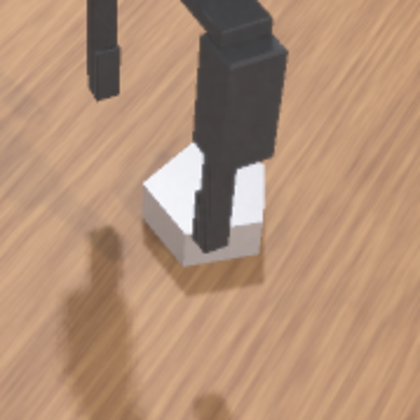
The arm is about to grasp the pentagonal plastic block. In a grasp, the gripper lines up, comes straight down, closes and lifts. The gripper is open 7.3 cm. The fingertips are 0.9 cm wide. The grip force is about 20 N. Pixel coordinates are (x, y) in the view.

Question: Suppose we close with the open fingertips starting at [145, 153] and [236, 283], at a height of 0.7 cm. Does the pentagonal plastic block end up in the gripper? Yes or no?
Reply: Yes
